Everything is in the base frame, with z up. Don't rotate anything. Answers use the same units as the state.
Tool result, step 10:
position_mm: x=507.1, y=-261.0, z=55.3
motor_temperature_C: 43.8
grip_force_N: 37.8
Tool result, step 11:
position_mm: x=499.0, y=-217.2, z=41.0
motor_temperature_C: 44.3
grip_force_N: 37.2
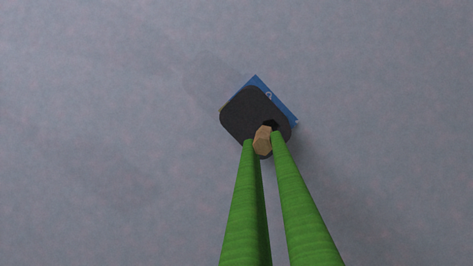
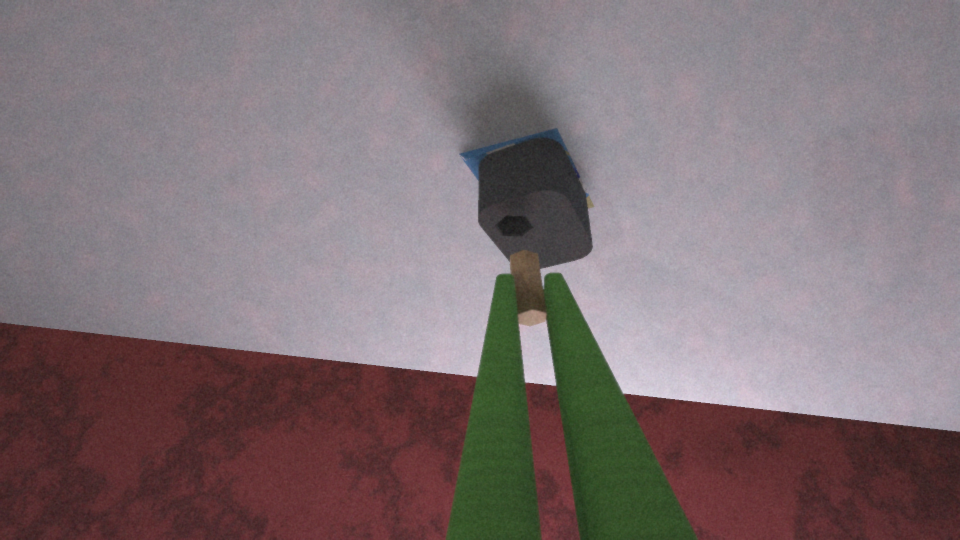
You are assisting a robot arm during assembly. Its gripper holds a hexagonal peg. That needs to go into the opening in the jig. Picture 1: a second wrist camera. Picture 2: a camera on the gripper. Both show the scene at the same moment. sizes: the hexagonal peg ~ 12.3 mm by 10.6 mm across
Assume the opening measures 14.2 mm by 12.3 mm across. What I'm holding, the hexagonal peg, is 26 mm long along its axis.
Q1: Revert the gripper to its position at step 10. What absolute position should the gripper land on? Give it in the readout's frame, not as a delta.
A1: x=507.1, y=-261.0, z=55.3
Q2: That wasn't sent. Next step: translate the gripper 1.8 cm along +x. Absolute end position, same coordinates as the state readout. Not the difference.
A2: x=517.0, y=-217.2, z=41.0
